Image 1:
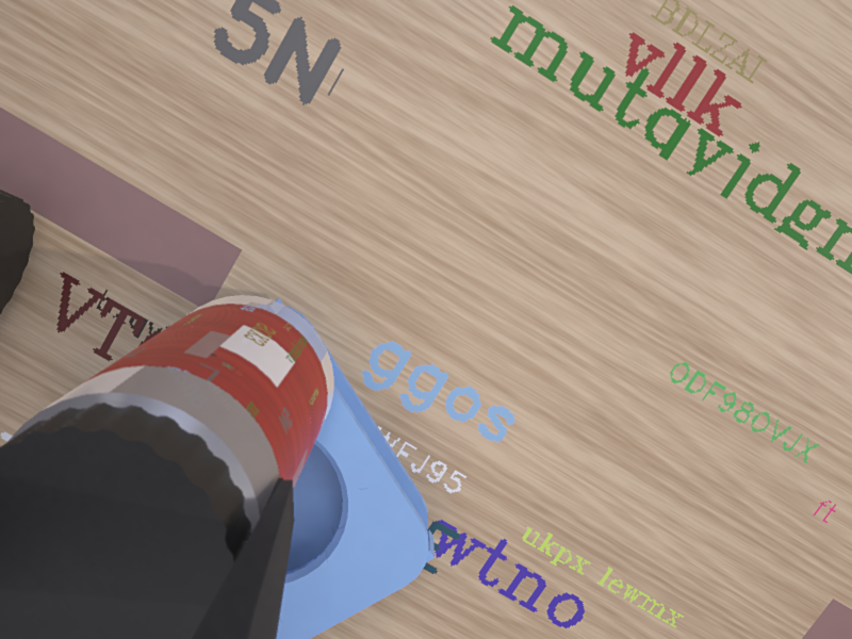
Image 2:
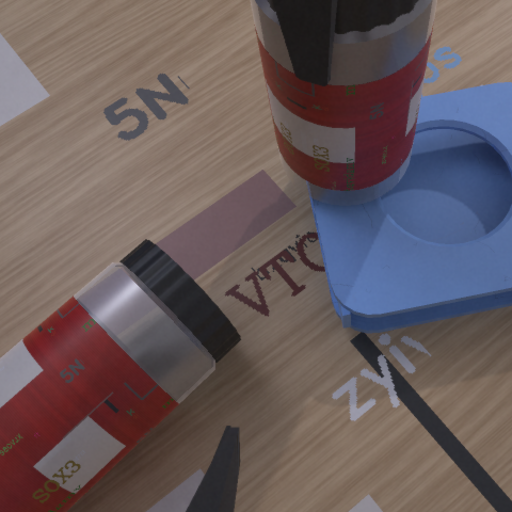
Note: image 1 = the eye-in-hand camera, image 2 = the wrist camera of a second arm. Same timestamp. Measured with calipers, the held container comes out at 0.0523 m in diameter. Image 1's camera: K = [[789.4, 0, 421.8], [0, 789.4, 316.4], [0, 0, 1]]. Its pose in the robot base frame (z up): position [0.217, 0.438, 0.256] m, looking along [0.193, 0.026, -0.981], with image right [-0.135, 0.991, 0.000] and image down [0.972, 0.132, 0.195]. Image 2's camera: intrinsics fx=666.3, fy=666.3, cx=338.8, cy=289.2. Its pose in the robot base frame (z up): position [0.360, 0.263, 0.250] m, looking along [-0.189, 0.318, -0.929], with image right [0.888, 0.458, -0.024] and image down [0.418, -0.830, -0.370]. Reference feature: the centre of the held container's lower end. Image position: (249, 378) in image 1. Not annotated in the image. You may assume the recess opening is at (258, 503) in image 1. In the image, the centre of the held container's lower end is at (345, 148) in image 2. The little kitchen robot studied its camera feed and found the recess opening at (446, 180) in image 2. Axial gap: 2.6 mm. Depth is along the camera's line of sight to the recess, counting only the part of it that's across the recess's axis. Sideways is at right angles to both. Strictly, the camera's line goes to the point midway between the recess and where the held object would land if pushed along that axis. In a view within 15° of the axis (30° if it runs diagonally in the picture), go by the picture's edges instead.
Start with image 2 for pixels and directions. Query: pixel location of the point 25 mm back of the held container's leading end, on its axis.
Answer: (344, 112)
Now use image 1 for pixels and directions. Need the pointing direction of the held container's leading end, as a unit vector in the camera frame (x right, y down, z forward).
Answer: [0.04, -0.22, 0.97]
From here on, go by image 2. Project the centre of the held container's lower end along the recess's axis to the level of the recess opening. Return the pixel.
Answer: (345, 152)
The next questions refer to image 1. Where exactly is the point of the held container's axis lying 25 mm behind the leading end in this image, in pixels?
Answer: (226, 405)
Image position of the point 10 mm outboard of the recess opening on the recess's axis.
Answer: (251, 517)
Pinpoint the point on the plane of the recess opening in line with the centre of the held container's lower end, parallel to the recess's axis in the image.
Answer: (251, 376)
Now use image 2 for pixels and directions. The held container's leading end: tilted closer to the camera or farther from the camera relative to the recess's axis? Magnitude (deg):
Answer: 3 degrees farther
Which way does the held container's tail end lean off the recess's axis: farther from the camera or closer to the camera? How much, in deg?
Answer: 3 degrees closer
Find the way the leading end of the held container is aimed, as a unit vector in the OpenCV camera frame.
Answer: [0.01, 0.33, 0.94]
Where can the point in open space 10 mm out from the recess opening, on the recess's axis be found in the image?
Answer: (450, 166)
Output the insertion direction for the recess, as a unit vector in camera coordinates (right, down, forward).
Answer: [0.02, 0.37, 0.93]
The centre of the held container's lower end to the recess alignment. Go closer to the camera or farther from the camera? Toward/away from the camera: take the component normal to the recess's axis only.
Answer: Closer
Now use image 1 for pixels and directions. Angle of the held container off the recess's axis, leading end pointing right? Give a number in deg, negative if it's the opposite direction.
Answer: 1
